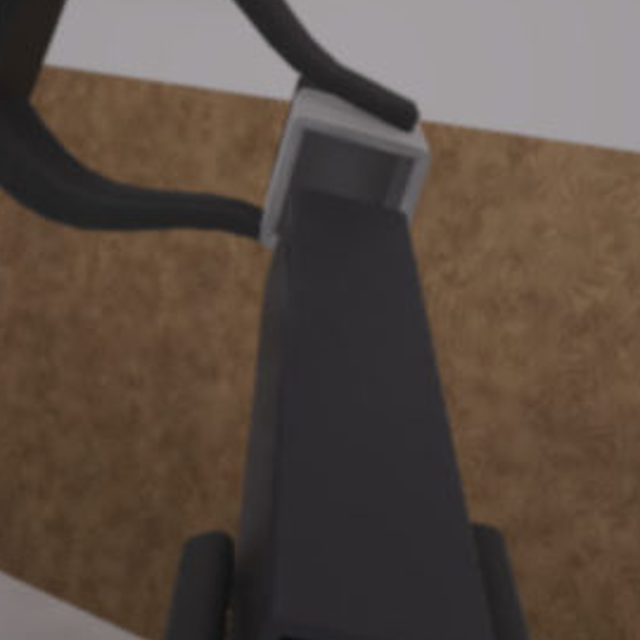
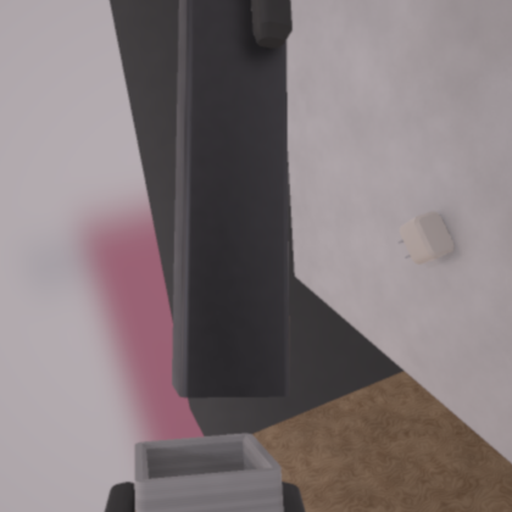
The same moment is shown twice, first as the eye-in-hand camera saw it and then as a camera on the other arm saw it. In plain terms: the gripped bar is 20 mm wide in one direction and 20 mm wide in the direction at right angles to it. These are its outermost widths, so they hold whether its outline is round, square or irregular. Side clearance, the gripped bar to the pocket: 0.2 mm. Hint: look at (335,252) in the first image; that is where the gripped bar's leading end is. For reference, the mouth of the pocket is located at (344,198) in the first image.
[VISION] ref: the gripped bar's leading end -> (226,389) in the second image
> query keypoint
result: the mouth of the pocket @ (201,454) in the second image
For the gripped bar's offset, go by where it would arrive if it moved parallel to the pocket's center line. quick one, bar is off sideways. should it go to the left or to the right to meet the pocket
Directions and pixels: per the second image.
to the left

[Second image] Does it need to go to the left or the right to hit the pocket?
left

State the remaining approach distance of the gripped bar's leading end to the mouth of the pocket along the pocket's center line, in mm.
11.9 mm

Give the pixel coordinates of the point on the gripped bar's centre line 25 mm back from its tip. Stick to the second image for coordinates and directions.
(227,261)

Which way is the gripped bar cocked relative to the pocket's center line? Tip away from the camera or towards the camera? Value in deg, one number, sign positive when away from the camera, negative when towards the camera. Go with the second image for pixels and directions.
-2

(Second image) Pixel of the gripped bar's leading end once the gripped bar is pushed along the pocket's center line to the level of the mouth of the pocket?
(229,452)

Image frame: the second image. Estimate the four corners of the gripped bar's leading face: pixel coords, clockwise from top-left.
(171,383), (263,382), (292,396), (180,397)

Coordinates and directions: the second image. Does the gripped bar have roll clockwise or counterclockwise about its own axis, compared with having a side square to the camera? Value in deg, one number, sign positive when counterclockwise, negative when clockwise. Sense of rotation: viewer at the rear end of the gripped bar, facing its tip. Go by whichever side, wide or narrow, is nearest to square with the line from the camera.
11

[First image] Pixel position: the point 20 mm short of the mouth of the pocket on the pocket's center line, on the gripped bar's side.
(346,241)

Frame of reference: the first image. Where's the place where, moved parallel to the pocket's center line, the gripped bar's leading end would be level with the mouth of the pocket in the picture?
(334,226)

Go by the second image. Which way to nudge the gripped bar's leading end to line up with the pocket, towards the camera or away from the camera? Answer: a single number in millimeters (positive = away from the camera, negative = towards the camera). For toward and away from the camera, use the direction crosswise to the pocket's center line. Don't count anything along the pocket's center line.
-0.6

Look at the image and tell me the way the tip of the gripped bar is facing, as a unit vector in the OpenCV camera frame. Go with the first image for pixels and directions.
[-0.03, -0.29, 0.96]

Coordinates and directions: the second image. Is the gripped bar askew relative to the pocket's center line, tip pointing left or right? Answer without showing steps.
Left

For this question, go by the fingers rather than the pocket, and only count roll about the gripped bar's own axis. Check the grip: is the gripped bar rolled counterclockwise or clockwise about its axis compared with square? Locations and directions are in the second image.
Clockwise

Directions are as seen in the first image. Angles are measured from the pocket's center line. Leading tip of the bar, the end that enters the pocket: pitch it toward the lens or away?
Away
